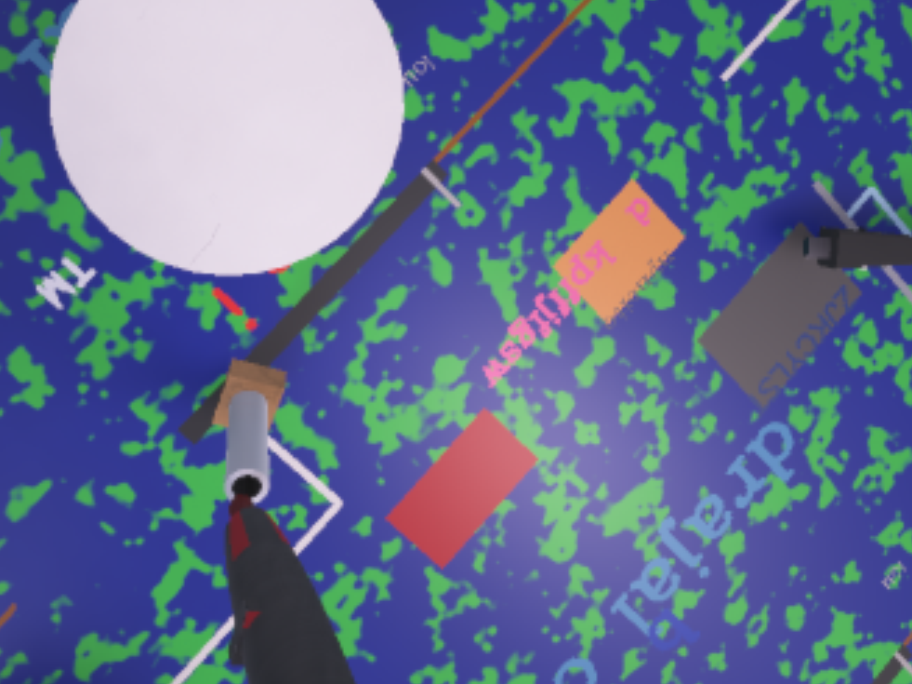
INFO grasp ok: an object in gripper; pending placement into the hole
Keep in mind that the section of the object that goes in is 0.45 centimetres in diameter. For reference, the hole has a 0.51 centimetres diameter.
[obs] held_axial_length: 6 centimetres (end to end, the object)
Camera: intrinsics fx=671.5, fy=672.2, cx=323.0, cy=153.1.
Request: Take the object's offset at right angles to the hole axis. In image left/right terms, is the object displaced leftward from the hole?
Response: Yes
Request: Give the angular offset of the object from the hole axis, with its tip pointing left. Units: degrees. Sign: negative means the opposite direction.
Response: 12.5
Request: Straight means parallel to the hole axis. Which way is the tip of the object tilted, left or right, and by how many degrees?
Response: Left, 12.5 degrees
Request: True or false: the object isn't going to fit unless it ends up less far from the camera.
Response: True
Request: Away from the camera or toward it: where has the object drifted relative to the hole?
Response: Away from it
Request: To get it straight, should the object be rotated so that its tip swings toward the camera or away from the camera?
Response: Toward the camera
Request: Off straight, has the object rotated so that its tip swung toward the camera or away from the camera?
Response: Away from the camera
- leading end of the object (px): (238, 500)
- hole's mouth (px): (246, 487)
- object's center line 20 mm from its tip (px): (265, 578)
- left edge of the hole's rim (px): (232, 487)
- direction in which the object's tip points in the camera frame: [-0.32, -0.09, 0.94]
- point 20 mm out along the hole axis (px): (245, 590)
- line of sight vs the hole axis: 43.1°
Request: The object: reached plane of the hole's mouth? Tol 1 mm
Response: yes
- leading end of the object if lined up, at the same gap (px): (246, 490)
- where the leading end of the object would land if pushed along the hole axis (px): (238, 496)
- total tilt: 17.3°
